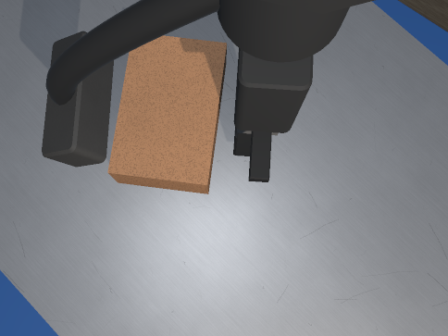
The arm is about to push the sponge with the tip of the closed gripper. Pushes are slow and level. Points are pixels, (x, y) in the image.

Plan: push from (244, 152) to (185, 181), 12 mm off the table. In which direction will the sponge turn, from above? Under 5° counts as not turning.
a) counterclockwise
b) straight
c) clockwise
c
